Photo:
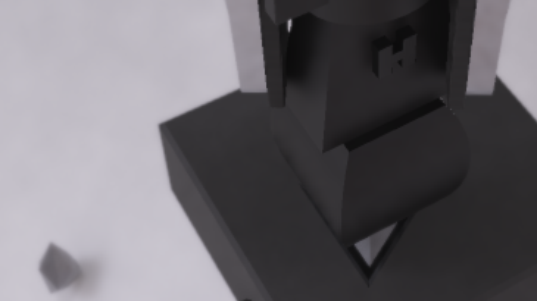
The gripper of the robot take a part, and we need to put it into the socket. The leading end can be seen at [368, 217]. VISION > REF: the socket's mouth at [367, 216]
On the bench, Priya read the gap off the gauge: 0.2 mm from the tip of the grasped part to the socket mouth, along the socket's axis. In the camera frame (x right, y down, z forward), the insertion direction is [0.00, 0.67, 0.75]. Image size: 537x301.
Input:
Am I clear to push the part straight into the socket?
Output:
Yes. It's lined up and straight, so guide it straight in.
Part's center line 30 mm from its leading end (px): [370, 60]
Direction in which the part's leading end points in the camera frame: [0.01, 0.66, 0.75]
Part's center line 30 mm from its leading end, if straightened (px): [371, 59]
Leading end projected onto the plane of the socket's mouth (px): [368, 217]
